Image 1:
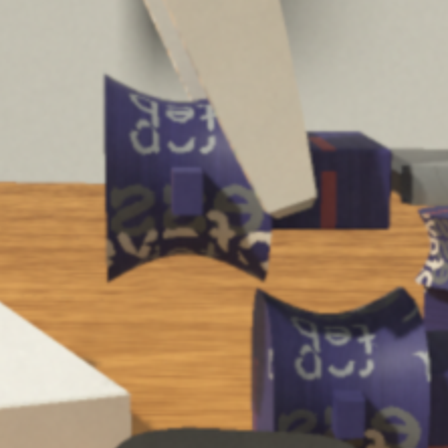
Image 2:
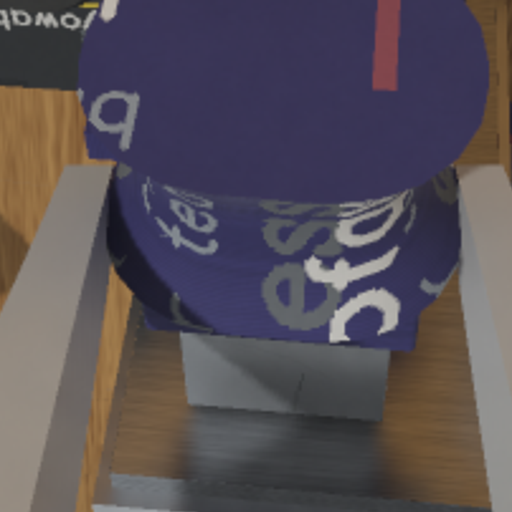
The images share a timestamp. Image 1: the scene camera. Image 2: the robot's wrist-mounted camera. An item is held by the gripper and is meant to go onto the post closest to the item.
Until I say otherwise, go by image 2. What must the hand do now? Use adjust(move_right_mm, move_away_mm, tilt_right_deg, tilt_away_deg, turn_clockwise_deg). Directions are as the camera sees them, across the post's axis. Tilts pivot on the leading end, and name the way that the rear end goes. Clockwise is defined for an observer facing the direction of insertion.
adjust(0.3, -0.3, 0, 0, 0)
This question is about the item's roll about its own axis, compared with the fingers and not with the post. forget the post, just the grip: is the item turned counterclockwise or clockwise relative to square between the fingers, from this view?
clockwise
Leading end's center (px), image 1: (374, 178)
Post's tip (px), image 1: (388, 175)
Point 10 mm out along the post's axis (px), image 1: (325, 175)
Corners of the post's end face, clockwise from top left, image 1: (375, 150), (402, 166), (401, 204), (375, 184)
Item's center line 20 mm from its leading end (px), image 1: (248, 177)
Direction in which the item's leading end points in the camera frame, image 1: [0.99, -0.02, 0.15]
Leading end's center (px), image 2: (283, 294)
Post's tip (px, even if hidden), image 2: (286, 307)
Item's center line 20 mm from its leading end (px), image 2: (283, 195)
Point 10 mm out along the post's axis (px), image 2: (286, 261)
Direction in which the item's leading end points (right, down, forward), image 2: [0.00, 0.69, 0.72]
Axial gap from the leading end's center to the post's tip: 2.3 mm
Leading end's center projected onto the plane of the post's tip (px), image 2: (284, 304)
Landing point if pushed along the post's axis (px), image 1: (388, 178)
